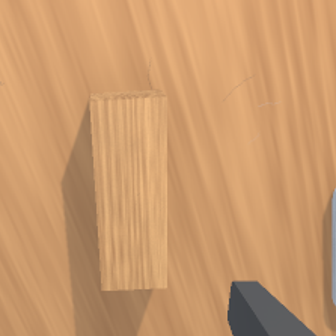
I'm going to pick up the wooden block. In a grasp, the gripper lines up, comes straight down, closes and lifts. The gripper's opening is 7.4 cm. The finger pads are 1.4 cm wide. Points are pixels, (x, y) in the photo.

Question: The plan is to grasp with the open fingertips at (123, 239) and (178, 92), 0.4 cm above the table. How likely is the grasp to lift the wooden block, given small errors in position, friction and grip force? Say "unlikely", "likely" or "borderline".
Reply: unlikely
